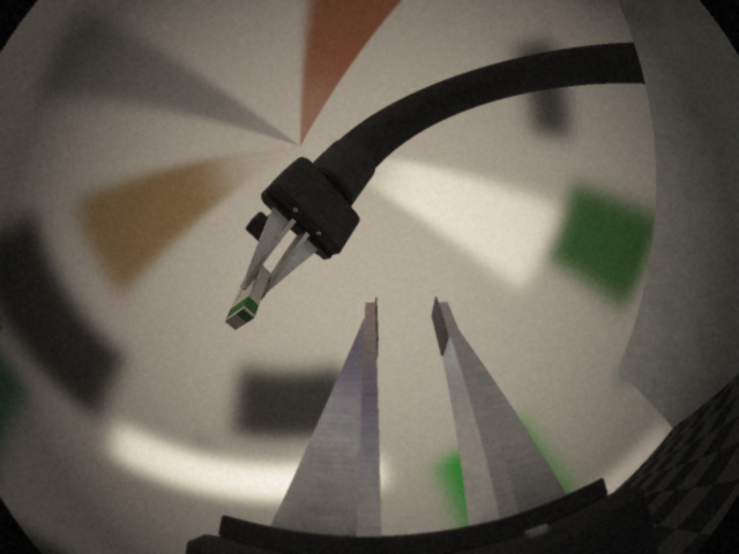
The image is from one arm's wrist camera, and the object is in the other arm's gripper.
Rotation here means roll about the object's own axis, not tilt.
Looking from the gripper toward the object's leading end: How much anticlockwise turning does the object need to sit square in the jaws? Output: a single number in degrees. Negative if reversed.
-5
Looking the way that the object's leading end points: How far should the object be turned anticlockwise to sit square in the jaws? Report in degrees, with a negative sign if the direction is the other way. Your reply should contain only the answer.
-5
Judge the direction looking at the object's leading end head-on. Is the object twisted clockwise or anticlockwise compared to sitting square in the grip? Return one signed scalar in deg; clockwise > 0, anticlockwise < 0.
5
